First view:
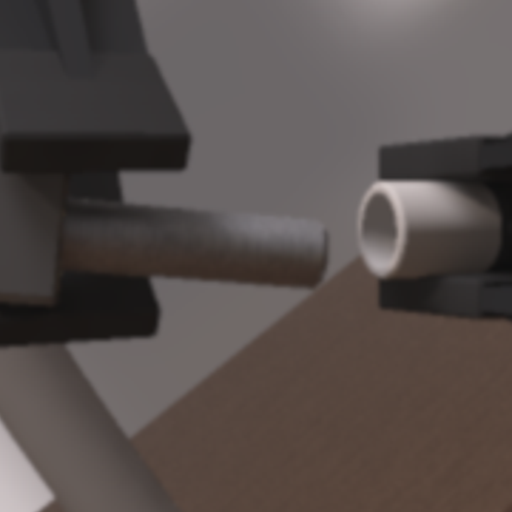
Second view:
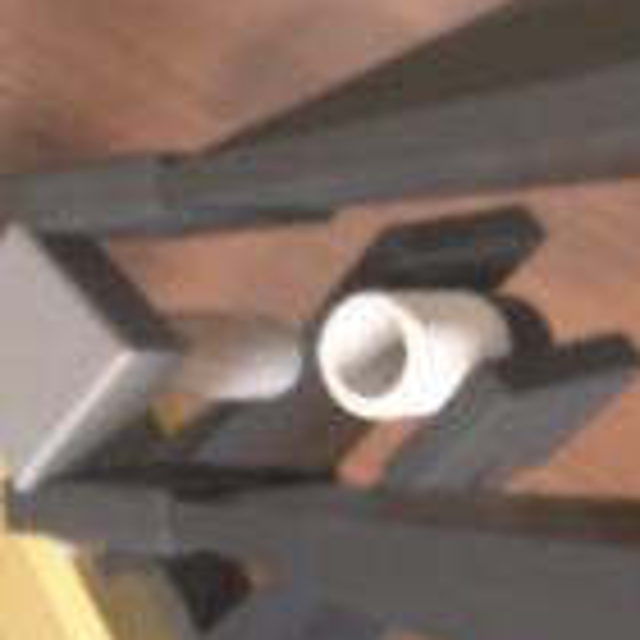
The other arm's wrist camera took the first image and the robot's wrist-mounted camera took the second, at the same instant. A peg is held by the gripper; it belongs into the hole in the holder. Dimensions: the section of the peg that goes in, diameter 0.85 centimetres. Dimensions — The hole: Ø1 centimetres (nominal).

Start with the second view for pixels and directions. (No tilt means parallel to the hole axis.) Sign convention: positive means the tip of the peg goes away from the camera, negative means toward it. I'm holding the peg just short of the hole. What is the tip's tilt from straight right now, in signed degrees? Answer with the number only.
12

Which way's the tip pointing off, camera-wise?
Away from the camera.

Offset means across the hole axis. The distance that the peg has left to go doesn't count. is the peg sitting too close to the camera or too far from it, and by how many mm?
too far from the camera, 4.5 mm
